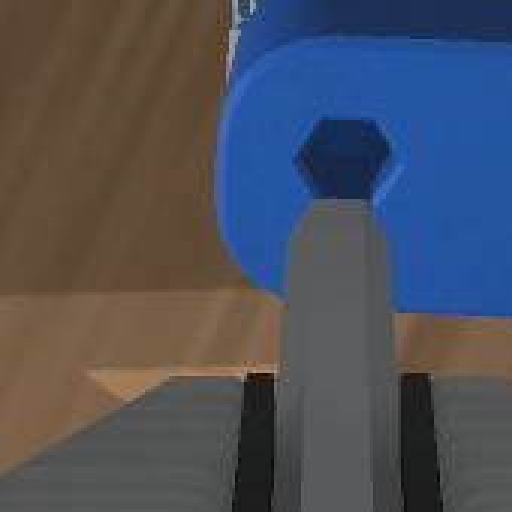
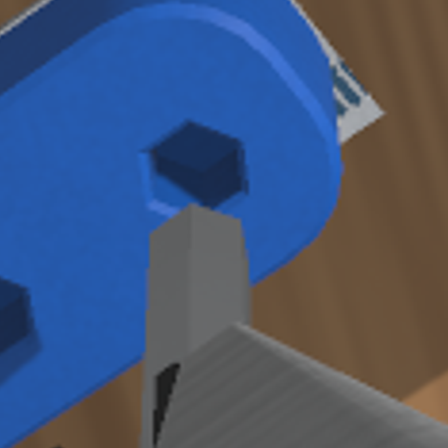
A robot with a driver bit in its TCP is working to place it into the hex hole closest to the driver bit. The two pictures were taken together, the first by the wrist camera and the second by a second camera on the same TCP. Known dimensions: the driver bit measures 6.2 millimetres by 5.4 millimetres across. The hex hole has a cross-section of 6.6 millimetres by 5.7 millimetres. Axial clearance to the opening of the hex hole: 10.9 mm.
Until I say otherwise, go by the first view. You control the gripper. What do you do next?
Swing the driver bit's tail end 2° to the far side, pivoting on its leading end. Turn it 2° clockwise, as seen from its tail end. Move the driver bit 0.6 mm right. Then guide it straight in.
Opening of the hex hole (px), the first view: (349, 162)
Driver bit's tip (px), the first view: (337, 236)
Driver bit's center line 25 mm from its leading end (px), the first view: (337, 459)
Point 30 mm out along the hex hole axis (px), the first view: (343, 411)
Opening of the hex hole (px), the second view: (194, 174)
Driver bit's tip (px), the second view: (199, 246)
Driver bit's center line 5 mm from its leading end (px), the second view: (199, 289)
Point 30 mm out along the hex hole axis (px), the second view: (184, 424)
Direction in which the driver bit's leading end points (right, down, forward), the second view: [0.00, -0.37, 0.93]
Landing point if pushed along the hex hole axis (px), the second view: (202, 169)
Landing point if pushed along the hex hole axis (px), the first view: (340, 162)
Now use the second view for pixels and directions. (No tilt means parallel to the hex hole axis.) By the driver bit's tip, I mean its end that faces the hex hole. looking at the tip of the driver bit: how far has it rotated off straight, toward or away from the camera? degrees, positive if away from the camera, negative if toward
-2°
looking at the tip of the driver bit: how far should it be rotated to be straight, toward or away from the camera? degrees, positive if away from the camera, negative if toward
+2°
